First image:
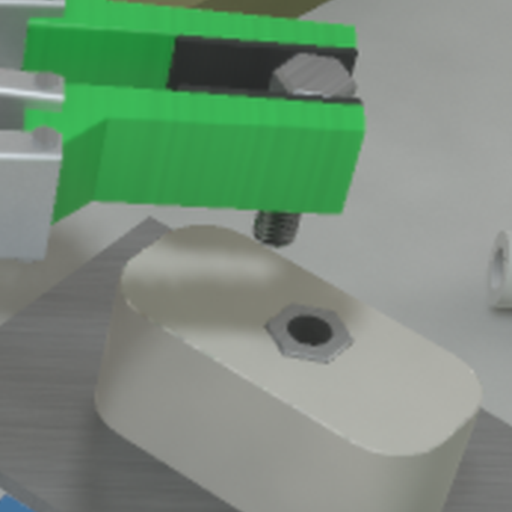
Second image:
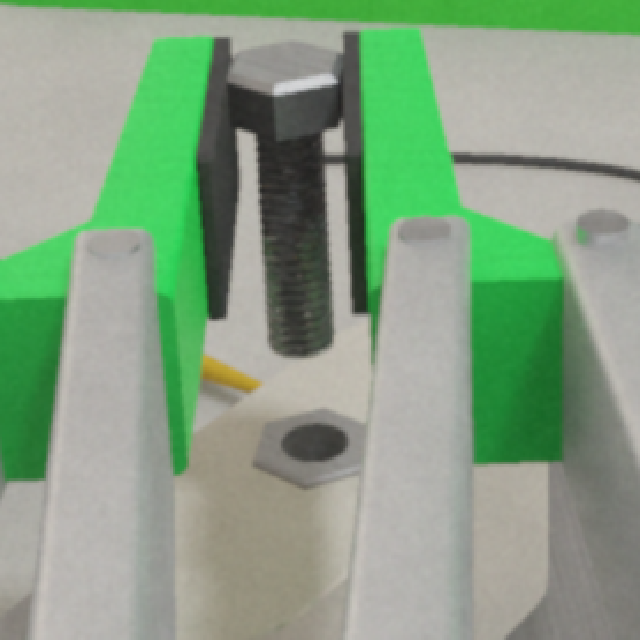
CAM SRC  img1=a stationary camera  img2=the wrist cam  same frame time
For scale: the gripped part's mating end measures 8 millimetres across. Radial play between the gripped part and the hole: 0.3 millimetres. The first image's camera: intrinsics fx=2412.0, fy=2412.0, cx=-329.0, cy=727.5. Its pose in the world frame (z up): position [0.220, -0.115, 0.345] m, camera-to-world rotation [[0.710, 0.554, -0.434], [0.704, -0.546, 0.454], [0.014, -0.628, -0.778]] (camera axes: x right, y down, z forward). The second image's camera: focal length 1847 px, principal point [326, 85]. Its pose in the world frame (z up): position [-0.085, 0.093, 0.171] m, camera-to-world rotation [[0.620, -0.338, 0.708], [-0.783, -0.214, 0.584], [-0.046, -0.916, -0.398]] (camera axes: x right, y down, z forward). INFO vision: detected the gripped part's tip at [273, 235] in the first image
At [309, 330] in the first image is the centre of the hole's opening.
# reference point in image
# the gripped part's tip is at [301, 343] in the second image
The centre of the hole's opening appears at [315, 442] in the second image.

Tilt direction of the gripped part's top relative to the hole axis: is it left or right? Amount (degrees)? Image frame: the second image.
0.0 degrees
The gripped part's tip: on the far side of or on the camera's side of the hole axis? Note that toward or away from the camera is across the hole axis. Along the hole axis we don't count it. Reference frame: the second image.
camera's side
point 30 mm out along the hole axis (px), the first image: [346, 205]
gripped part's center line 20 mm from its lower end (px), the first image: [297, 146]
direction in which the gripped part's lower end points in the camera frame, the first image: [-0.01, 0.63, 0.78]
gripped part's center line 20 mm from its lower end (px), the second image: [292, 188]
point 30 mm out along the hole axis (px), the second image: [303, 232]
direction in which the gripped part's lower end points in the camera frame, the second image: [0.05, 0.92, 0.40]
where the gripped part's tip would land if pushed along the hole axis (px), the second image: [310, 496]
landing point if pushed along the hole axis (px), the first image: [250, 323]
